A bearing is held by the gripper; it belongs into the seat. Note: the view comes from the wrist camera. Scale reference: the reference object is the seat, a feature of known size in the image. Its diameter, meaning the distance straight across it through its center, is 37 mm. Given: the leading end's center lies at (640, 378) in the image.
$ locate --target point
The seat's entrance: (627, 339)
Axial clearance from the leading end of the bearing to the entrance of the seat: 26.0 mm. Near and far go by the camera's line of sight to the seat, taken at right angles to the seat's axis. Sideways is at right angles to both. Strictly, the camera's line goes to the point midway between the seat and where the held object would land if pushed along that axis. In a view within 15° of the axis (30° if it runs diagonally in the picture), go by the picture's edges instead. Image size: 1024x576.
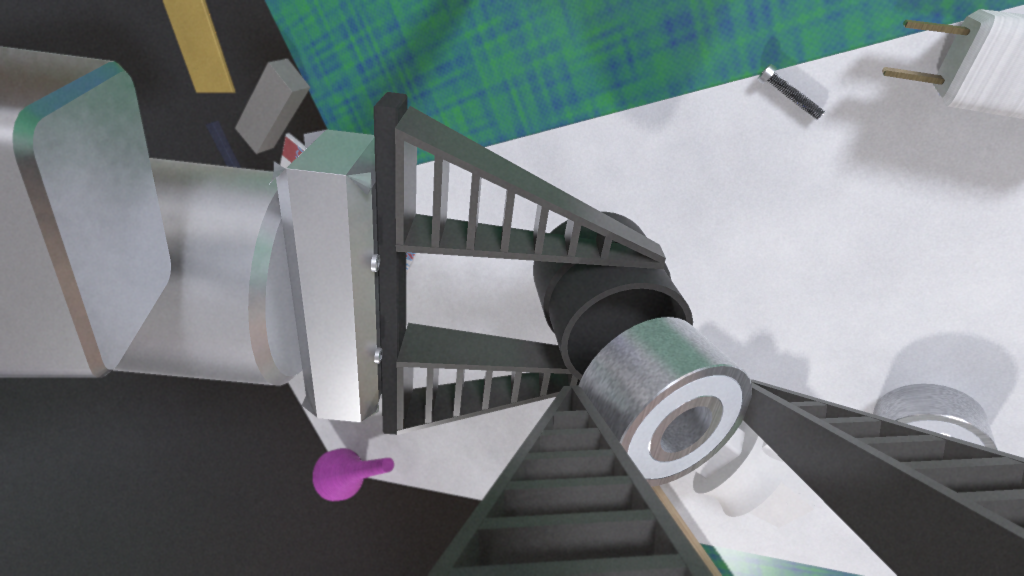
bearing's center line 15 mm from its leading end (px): (677, 419)
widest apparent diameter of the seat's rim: 123 px
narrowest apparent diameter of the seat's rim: 89 px
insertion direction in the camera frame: [-0.13, -0.56, 0.82]
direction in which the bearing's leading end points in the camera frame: [-0.39, -0.51, 0.77]
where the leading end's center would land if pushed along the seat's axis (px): (610, 315)
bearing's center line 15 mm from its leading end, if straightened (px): (661, 424)
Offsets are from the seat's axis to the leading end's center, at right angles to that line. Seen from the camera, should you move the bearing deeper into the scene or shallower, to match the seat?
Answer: Deeper
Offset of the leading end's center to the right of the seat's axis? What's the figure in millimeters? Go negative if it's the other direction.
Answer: -1.5
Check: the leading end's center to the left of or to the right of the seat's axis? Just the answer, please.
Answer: left
